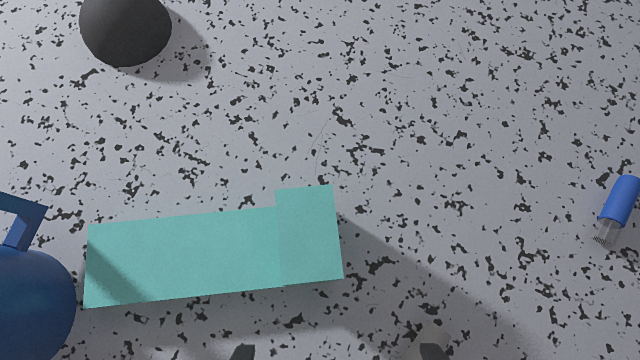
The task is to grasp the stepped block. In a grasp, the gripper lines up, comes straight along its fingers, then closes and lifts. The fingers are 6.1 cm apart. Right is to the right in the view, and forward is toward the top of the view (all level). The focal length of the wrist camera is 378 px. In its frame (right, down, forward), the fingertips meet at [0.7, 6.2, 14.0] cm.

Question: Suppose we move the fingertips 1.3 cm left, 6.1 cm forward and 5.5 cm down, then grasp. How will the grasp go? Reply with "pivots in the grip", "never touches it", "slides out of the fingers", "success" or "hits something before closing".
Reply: success
